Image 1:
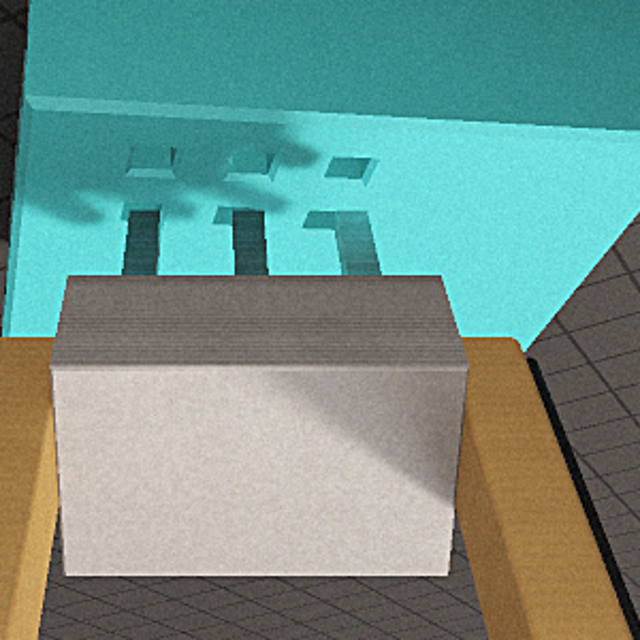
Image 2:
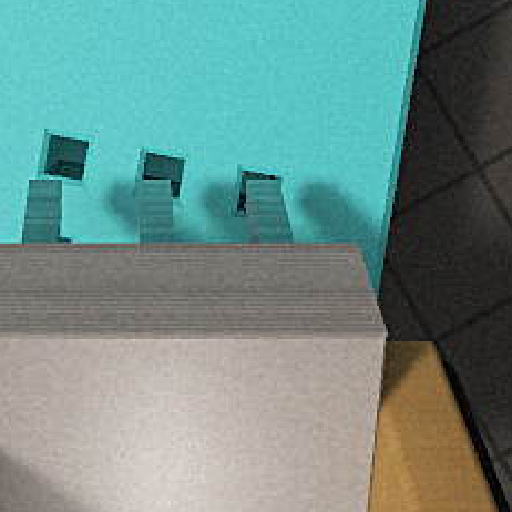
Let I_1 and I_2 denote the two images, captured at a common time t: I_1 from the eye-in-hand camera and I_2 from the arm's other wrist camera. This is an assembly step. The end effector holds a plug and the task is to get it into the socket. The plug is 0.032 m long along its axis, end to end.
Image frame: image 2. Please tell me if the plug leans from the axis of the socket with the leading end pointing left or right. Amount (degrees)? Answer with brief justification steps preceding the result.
Leading end at (153, 238)
30 mm back along its center line: (163, 434)
If it were straight, that would be at (143, 296)
The difference has a component of 18.8 px right
At about 11.35 px/mm, that's 18.8 / 11.35 = 1.7 mm
Its tail end leans asin(1.7 / 30) = 3° that way, so its leading end points left
Answer: 3° left
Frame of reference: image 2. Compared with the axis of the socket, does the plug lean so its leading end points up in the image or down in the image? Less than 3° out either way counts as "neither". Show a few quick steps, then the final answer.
Leading end at (153, 238)
30 mm back along its center line: (163, 434)
If it were straight, that would be at (143, 296)
The difference has a component of 147.0 px down in the image
At about 11.57 px/mm, that's 147.0 / 11.57 = 12.7 mm
Its tail end leans asin(12.7 / 30) = 25° that way, so its leading end points up in the image
Answer: up
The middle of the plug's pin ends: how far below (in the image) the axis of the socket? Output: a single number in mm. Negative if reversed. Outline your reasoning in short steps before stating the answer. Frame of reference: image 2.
Leading end at (153, 238), socket at (153, 225)
Gap along the axis ≈ 9.9 mm
Pushed straight in, it lands at (155, 225)
Its miss has a component of 0.3 px down in the image
Scale that way ≈ 8.34 px/mm
Offset = 0.3 / 8.34 = 0.0 mm
Answer: 0.0
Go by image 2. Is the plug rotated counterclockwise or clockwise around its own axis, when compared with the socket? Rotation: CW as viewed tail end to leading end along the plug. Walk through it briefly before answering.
Across its leading end, its midline runs from (31, 238) to (275, 238)
Matched to the socket, that would run from (32, 222) to (273, 255)
So it's rolled about 9° counterclockwise
Answer: counterclockwise
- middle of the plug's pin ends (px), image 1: (247, 266)
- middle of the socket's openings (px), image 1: (243, 194)
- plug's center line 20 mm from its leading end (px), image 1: (253, 384)
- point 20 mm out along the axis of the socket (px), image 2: (148, 254)
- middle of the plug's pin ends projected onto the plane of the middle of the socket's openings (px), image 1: (241, 194)
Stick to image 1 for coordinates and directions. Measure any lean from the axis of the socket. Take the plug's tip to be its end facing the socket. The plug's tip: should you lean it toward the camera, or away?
toward
